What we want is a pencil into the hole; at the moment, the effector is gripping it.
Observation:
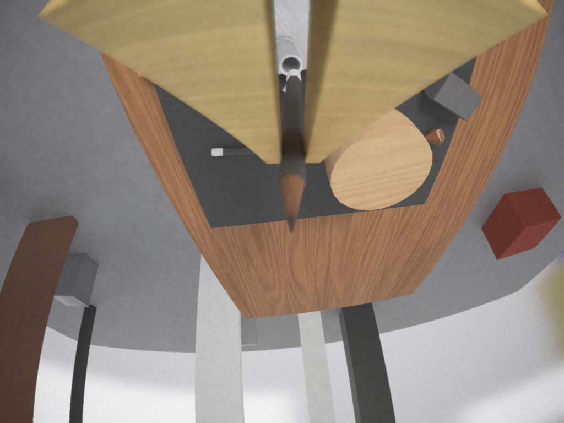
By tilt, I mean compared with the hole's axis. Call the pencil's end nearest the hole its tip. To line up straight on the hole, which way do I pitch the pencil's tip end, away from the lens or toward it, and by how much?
Toward the lens, 7°
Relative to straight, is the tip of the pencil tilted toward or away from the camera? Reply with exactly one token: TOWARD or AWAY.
AWAY
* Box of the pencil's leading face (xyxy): [288, 70, 299, 80]
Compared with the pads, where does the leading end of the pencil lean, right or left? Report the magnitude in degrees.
Right, 2°
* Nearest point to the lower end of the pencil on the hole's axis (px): [294, 74]
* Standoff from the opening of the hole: 17.9 mm
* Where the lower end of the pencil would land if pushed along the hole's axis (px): [290, 66]
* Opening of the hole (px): [291, 65]
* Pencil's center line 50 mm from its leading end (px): [293, 102]
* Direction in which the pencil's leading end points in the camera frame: [0.05, -0.71, 0.71]
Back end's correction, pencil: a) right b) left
a
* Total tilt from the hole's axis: 8°
